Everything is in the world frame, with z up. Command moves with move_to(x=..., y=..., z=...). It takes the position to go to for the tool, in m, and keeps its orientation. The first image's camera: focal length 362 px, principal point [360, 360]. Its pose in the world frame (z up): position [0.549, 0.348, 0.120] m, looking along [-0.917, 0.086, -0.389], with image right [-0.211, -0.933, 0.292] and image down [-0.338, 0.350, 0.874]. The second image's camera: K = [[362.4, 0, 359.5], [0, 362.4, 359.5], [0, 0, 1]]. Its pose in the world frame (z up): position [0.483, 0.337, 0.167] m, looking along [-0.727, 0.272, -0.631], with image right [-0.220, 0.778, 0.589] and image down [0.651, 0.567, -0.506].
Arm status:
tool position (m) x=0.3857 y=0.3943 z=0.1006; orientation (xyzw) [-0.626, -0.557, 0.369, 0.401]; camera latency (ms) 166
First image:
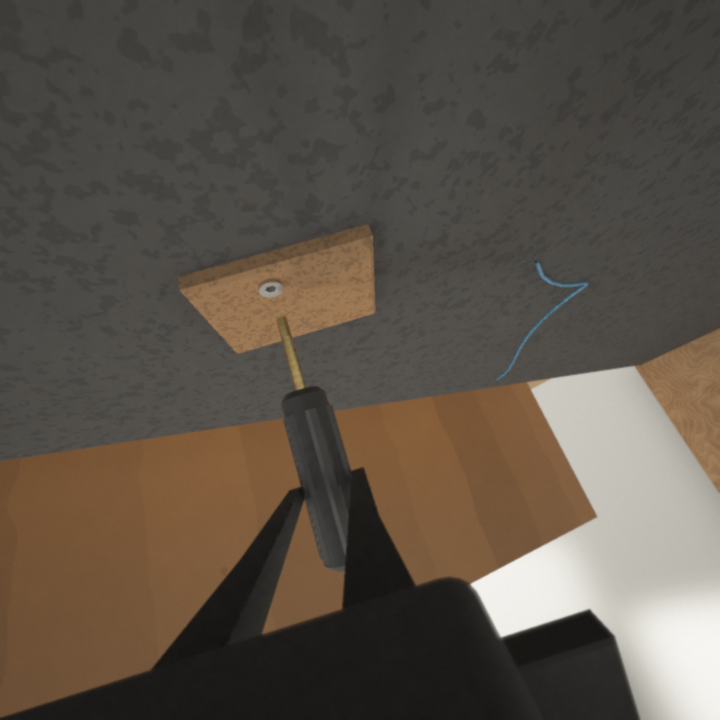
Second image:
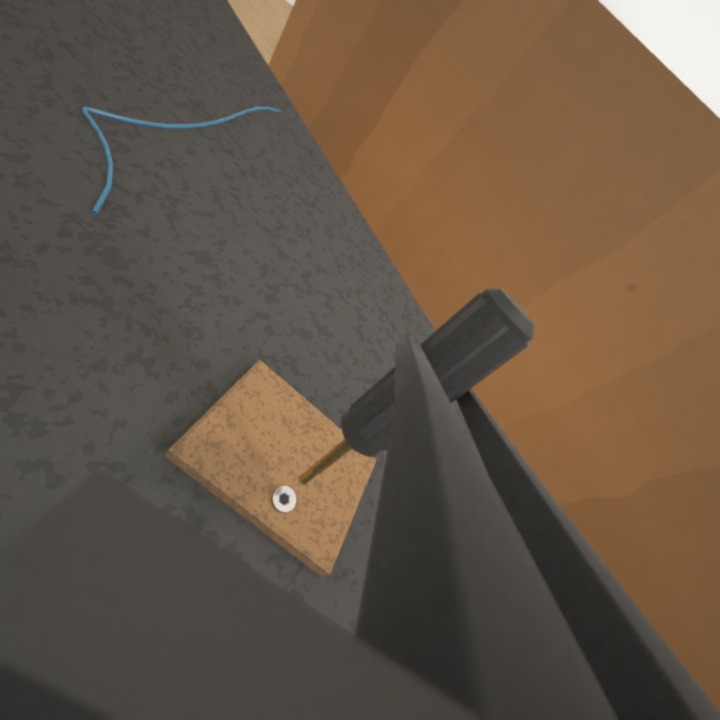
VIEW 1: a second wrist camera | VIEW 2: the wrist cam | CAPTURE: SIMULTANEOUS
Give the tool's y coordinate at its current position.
0.3943
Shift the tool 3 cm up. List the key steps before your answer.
Now at x=0.3857 y=0.3943 z=0.1006
Move by x=0.0000 y=0.0000 z=0.0300
x: 0.3857 + 0.0000 = 0.3857
y: 0.3943 + 0.0000 = 0.3943
z: 0.1006 + 0.0300 = 0.1306
Final answer: move_to(x=0.3857, y=0.3943, z=0.1306)
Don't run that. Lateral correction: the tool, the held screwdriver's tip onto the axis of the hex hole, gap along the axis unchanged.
move_to(x=0.3908, y=0.3941, z=0.1006)
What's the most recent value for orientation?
[-0.626, -0.557, 0.369, 0.401]
